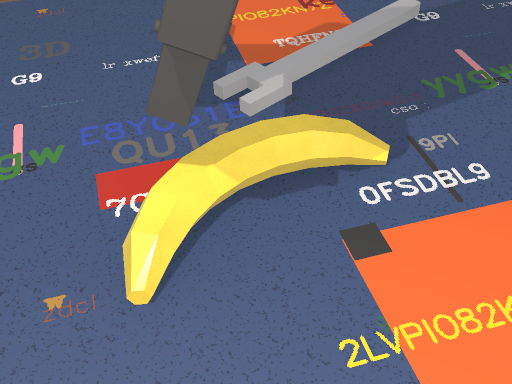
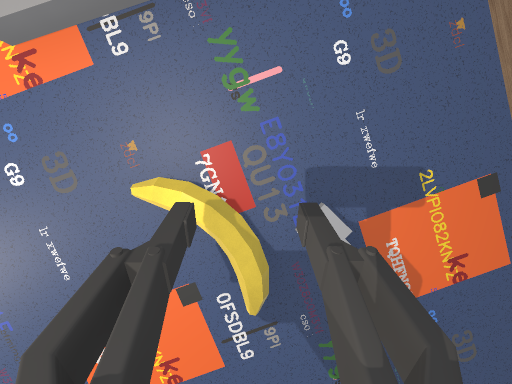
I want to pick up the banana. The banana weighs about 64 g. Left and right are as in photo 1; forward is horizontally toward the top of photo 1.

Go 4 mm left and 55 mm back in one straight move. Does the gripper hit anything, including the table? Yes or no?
No
